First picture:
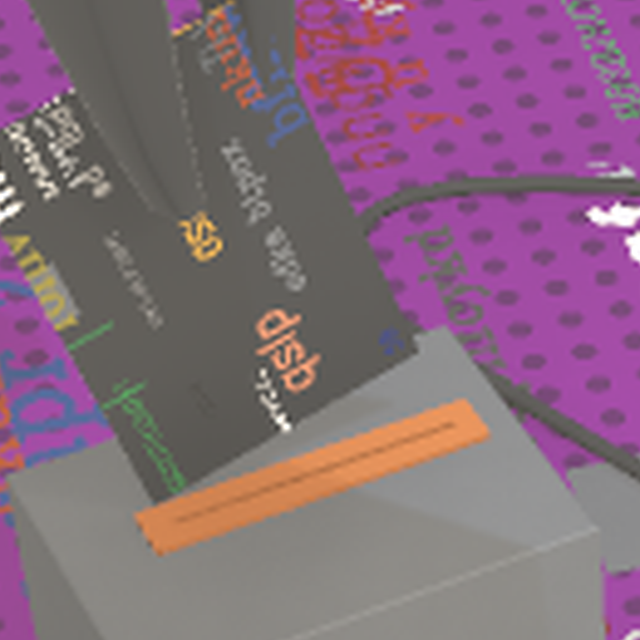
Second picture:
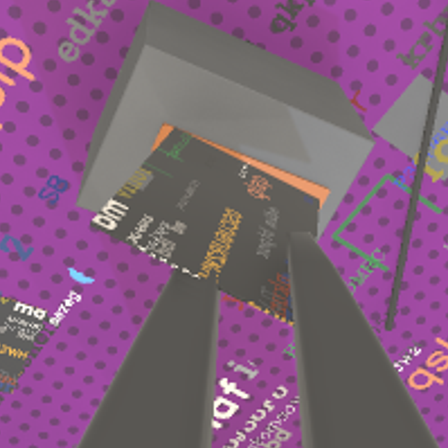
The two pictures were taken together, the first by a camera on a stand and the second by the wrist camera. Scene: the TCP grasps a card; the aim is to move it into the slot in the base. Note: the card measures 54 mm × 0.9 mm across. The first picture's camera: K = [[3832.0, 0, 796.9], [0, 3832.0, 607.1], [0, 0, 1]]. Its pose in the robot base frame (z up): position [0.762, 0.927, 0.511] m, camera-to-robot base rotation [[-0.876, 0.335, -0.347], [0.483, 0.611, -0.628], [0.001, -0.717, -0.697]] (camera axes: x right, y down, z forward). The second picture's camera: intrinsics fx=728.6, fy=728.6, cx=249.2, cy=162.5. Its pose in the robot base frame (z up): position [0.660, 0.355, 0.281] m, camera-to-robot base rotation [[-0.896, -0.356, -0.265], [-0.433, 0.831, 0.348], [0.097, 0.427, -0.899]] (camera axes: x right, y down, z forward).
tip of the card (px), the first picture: [287, 428]
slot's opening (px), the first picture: [314, 473]
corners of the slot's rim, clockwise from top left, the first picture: [174, 519], [447, 423], [451, 427], [177, 524]
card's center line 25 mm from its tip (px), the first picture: [238, 331]
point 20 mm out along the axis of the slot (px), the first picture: [304, 387]
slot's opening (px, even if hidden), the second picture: [243, 171]
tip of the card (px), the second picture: [247, 164]
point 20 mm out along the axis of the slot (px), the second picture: [248, 198]
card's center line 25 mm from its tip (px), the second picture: [236, 188]
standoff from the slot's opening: 7.0 mm
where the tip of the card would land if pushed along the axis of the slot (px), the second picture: [245, 155]
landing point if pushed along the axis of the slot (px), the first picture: [291, 457]

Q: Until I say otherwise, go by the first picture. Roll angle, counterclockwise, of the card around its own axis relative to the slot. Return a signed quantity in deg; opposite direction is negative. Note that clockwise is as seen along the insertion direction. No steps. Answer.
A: 0

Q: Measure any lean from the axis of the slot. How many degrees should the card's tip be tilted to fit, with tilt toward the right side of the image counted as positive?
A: -15°

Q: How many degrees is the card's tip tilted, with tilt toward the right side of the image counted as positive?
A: 15°

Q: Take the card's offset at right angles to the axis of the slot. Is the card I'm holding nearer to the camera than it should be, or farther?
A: It's farther than it should be.

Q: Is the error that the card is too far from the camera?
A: Yes

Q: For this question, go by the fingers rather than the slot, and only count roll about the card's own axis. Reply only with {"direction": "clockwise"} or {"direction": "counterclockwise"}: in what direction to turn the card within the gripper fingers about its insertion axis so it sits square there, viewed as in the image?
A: {"direction": "counterclockwise"}

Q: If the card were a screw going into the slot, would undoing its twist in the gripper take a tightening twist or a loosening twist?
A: It would take a loosening twist of 27 degrees.

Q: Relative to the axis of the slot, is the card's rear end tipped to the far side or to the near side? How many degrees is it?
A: 3 deg to the near side

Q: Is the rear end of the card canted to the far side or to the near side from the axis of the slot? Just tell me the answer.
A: near side

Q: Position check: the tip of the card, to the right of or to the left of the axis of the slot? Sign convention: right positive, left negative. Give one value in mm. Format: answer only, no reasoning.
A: -3.7

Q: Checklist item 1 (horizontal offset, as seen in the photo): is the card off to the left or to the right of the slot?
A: Left

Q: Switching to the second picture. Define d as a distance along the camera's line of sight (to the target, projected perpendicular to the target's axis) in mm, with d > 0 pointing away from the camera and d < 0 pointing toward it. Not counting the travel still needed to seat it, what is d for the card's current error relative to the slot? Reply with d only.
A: -5.8

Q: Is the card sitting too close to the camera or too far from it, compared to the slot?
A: Too close

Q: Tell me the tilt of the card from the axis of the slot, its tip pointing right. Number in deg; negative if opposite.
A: 11

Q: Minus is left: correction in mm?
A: -1.9 mm

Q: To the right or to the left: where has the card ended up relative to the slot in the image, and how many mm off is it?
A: To the right, 1.9 mm
